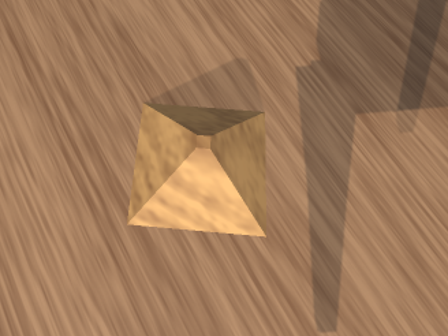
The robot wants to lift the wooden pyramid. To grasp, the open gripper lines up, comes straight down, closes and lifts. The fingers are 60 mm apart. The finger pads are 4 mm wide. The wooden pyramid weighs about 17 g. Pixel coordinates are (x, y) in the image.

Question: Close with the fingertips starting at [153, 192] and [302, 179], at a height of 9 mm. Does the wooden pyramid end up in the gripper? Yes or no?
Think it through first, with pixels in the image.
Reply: Way in: a finger hits the wooden pyramid at [153, 195].
Answer: No
